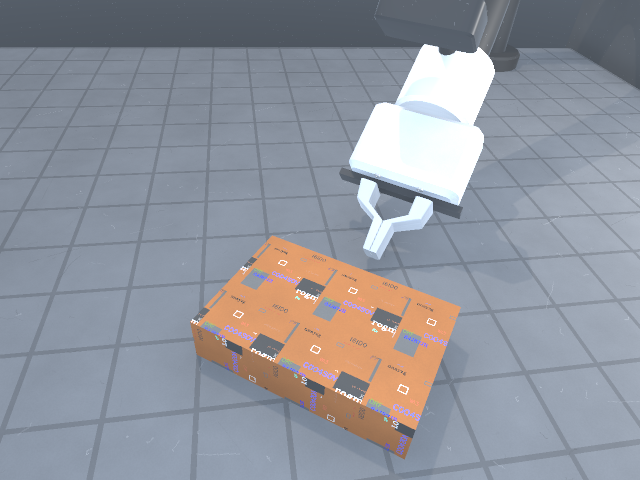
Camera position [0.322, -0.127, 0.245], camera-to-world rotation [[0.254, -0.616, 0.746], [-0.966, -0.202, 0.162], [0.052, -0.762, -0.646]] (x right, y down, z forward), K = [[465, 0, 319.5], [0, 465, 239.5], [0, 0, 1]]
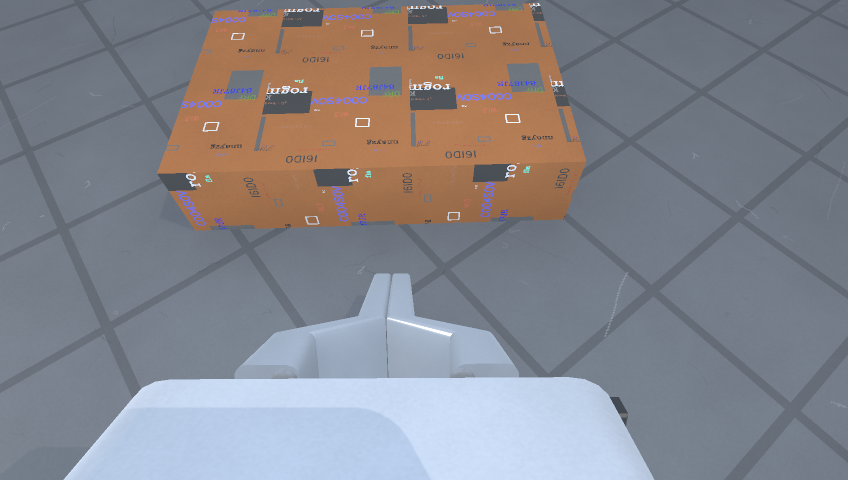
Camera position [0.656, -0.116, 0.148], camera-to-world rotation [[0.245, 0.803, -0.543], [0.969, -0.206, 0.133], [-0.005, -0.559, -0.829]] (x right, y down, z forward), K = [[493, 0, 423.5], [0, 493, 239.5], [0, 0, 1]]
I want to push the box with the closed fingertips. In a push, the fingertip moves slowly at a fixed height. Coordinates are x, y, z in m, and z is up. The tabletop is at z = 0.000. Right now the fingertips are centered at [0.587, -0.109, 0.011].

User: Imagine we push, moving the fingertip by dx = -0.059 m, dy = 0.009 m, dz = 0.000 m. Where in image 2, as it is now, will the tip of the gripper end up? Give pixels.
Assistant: [383, 162]

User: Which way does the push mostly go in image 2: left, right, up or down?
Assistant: up

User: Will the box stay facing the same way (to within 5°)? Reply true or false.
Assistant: true

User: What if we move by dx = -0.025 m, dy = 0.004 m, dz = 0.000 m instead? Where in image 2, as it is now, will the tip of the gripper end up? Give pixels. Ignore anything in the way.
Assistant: [388, 237]

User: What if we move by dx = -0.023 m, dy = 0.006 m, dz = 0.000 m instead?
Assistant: [395, 239]

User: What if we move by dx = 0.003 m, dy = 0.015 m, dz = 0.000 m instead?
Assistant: [442, 303]

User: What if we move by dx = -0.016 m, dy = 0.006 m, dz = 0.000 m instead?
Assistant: [400, 256]
